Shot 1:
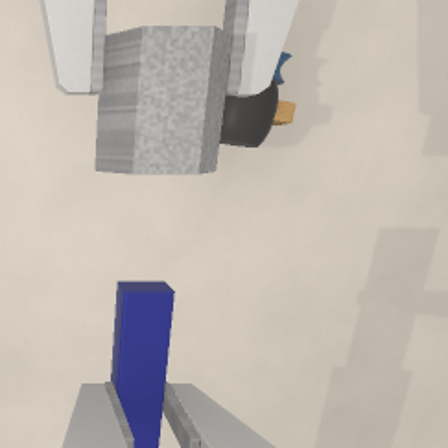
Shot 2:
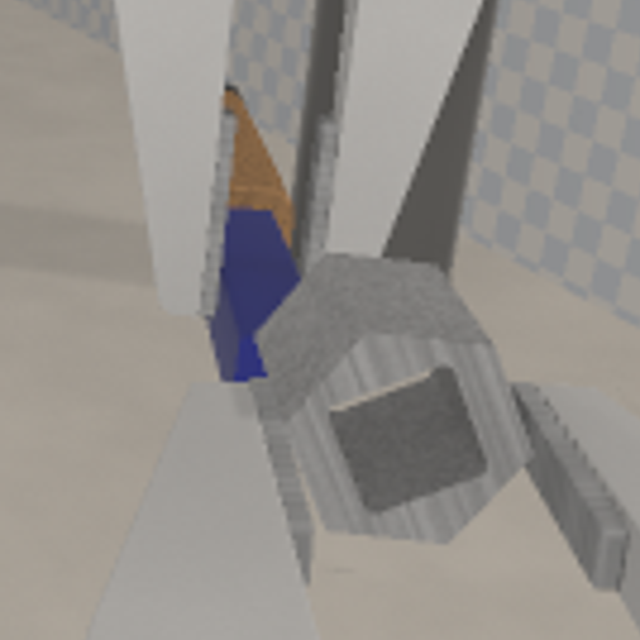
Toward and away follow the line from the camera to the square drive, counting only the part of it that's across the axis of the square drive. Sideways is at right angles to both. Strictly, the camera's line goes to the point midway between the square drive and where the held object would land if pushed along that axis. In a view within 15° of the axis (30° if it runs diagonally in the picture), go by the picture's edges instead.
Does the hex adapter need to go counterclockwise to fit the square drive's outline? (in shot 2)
No
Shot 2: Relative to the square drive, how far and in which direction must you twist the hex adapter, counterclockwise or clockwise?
Twist it 28.2° clockwise.
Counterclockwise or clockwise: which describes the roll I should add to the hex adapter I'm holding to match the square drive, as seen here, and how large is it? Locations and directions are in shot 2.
Clockwise, 28.2°.
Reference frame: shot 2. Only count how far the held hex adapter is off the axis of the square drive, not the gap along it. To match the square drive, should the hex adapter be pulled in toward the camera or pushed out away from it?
Pushed out
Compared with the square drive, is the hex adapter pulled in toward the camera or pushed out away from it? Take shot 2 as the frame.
Pulled in
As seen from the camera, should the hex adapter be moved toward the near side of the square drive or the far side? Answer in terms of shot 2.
far
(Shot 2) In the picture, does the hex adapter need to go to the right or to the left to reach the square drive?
It needs to go to the left.
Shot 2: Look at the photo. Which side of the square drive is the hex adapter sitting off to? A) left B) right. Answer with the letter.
B
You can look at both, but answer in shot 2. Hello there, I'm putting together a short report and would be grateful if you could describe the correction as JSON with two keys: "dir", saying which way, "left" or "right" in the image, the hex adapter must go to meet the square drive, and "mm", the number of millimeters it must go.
{"dir": "left", "mm": 11.2}
